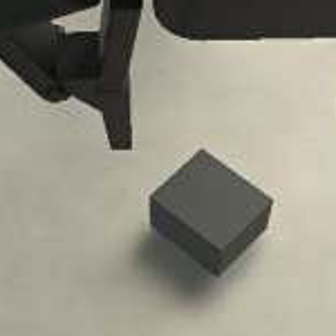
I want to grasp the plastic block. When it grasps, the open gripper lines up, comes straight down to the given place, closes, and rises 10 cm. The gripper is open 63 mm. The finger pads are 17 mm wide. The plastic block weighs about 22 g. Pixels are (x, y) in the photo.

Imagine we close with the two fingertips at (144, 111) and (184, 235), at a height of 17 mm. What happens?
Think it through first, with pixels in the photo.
Way in: a finger hits the plastic block at (206, 239).
Answer: A finger hits the plastic block on the way in.
